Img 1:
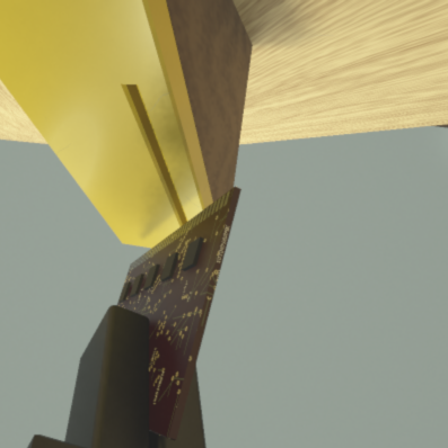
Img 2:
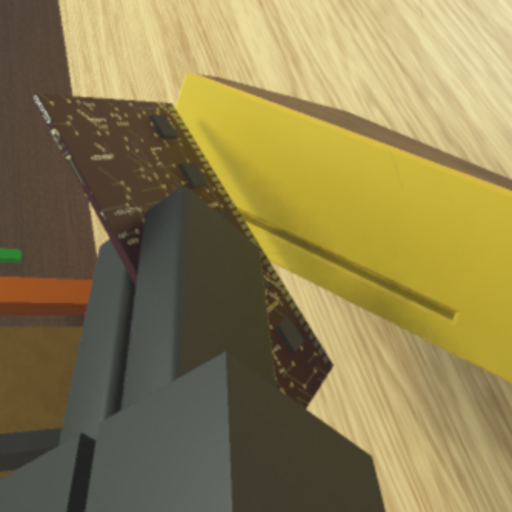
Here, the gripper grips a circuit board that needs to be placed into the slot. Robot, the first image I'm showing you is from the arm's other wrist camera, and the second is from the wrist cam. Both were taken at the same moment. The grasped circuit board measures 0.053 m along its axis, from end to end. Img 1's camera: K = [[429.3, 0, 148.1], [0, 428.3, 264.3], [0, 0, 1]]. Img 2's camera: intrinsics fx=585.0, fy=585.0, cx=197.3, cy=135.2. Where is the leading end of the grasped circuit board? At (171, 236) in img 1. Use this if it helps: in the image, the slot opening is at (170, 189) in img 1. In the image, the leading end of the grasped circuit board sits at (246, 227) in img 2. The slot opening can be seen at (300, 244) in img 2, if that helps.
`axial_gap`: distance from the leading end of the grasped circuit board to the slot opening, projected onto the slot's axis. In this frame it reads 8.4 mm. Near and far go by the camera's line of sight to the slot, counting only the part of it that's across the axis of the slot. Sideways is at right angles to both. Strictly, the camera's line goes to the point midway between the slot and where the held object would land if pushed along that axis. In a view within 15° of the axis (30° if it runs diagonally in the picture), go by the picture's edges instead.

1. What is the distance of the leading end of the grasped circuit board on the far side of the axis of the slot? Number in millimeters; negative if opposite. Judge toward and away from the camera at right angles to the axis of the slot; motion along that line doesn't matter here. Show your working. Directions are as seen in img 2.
Img 2: leading end at (246, 227), slot at (300, 244)
Img 1: leading end at (171, 236), slot at (170, 189)
Let g be the gap along the axis, d the offset away from img 2's camera, and s the offset downward in img 2
s ≈ -9.8 mm
In img 2 it looks 9.6 mm out along the axis: 0.36 g + 0.93 d + 0.08 s = 9.6
In img 1 it looks 13.0 mm out along the axis: 0.88 g + 0.16 d - 0.44 s = 13.0
Solving: g = 8.4 mm, d = 7.9 mm
Answer: 7.9

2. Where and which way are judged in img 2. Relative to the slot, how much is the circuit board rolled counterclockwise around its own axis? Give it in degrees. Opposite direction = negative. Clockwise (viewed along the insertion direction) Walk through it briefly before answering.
Across its leading end, its midline runs from (173, 109) to (327, 360)
Matched to the slot, that would run from (131, 172) to (386, 294)
So it's rolled about 35° clockwise
Answer: -35

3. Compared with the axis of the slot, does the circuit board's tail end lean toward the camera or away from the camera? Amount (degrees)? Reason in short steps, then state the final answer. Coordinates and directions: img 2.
If it were straight, the circuit board would be seen about 25° from end-on
It's seen about 24° from end-on
Its tail end leans 25 - 24 = 1° toward the camera, so its leading end points away from the camera
Answer: 1 degree toward

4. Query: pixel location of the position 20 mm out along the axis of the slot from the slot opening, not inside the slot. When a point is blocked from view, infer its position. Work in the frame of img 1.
(151, 255)

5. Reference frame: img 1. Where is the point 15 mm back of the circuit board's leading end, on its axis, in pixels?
(156, 282)

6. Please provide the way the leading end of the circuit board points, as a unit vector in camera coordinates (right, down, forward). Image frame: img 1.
[0.29, -0.90, 0.32]

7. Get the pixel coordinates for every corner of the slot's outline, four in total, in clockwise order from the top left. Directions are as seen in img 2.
(182, 183), (451, 310), (447, 319), (180, 190)

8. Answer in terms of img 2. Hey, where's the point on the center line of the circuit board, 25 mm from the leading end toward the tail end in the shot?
(203, 245)

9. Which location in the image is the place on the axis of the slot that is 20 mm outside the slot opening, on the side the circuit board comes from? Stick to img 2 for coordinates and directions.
(273, 260)

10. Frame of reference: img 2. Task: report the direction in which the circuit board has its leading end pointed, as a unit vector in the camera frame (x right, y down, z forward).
[0.44, -0.02, 0.90]

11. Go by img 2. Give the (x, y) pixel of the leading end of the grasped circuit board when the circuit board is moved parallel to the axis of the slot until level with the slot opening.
(258, 222)

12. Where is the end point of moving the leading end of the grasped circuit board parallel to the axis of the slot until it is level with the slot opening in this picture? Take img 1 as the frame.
(177, 211)
